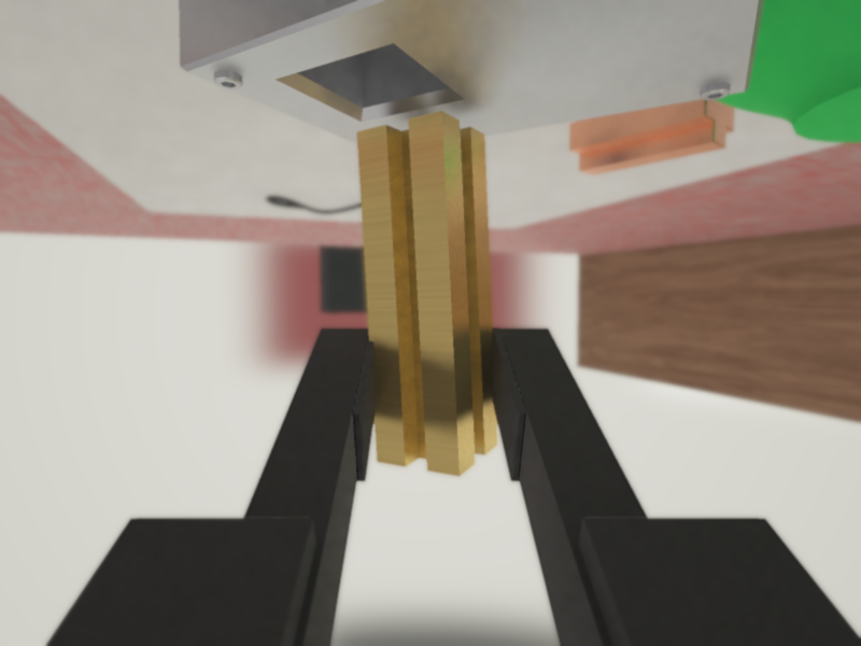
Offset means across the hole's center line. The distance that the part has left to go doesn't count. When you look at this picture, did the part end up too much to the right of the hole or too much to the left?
right

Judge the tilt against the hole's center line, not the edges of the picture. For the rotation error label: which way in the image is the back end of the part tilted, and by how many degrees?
Right, 3°

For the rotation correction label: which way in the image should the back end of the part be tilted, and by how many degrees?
Left, 3°

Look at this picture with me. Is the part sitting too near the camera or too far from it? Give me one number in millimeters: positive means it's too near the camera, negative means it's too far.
-12 mm

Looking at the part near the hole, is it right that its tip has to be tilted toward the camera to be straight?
No

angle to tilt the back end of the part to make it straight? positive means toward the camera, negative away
+2°
